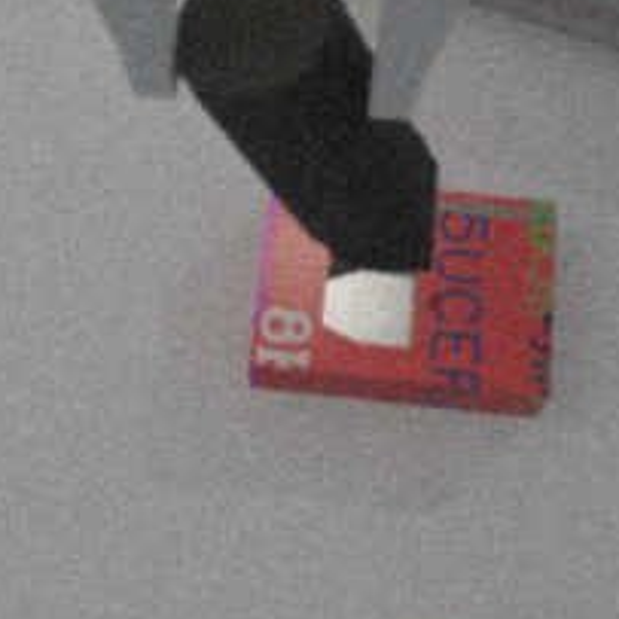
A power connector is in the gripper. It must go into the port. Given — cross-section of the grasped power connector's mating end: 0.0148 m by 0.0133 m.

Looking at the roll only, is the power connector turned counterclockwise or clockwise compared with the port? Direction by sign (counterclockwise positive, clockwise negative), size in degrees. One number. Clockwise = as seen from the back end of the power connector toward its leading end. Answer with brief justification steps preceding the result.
Across its leading end, its midline runs from (337, 223) to (436, 218)
Matched to the port, that would run from (337, 222) to (436, 218)
So it's rolled about 1° counterclockwise
=> 1
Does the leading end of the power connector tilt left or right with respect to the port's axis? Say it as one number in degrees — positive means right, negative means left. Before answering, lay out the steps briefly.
Leading end at (386, 220)
30 mm back along its center line: (313, 114)
If it were straight, that would be at (405, 116)
The difference has a component of 91.8 px left
At about 8.97 px/mm, that's 91.8 / 8.97 = 10.2 mm
Its back end leans asin(10.2 / 30) = 20° that way, so its leading end points right
=> 20
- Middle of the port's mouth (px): (371, 295)
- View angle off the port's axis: 20°
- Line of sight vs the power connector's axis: 29°
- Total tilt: 20°
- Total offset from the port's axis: 1.4 mm
